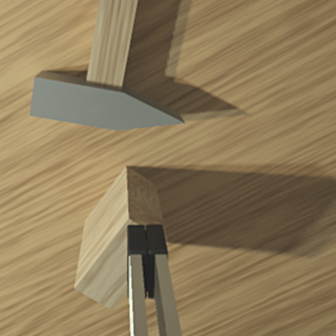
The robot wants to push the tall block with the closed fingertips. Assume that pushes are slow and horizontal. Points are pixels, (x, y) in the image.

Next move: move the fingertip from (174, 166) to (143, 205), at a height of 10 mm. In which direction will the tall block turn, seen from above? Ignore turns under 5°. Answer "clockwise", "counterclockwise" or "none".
clockwise
